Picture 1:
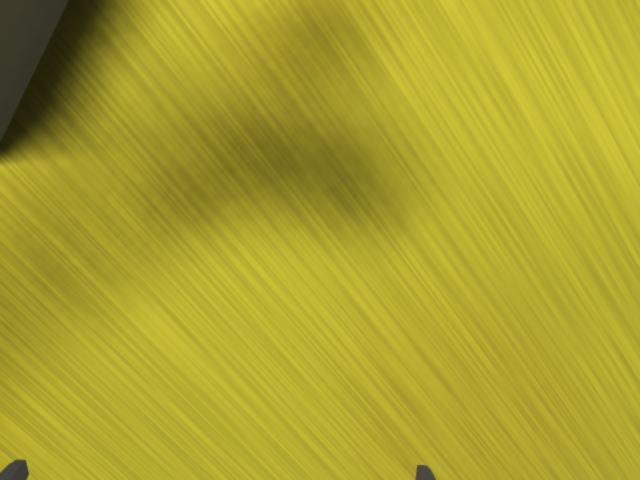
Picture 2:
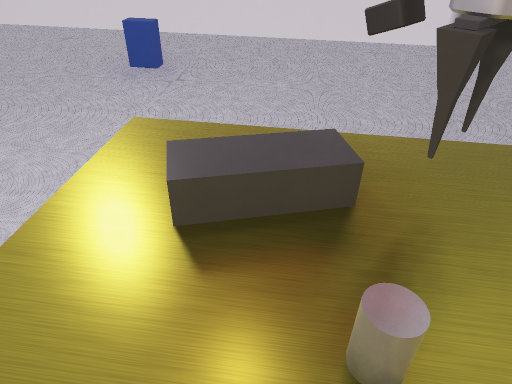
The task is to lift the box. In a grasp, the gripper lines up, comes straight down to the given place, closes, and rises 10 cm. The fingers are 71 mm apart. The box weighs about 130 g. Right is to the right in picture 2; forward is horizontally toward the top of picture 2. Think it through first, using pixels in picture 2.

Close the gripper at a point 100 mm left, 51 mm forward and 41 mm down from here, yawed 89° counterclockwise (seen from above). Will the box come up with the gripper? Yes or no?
Open fingertips: [296, 142] and [349, 167]
Their height above the table: 17 mm
Way in: clear.
The fingers overlap it by 30 mm from their tips.
They only catch its edge, so the first finger pushes it aside.
Answer: No
